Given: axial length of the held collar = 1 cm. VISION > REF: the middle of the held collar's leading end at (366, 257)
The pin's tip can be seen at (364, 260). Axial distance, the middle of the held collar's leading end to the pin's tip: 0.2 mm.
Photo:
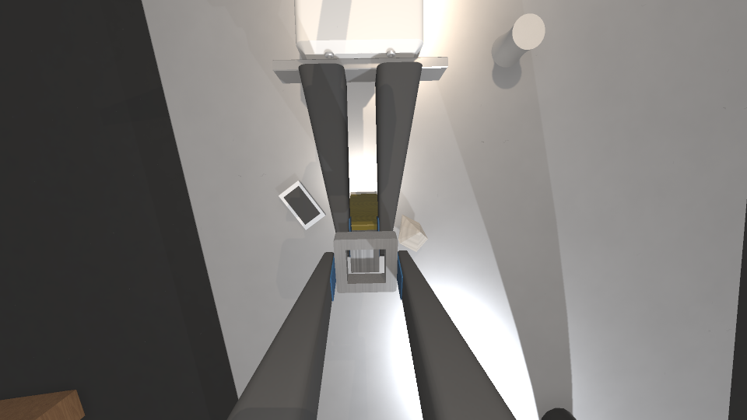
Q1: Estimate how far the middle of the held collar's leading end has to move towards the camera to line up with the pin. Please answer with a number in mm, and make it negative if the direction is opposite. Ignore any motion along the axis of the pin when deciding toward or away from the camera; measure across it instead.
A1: -1.8
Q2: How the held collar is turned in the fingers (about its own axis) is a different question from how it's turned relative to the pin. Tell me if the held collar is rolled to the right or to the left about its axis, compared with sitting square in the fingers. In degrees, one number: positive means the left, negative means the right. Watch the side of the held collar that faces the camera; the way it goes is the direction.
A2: 0
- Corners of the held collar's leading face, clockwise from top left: (334, 232), (395, 230), (394, 281), (338, 282)
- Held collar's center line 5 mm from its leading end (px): (366, 262)
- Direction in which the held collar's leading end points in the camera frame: [-0.01, -0.37, 0.93]
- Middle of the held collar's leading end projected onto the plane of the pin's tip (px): (366, 257)
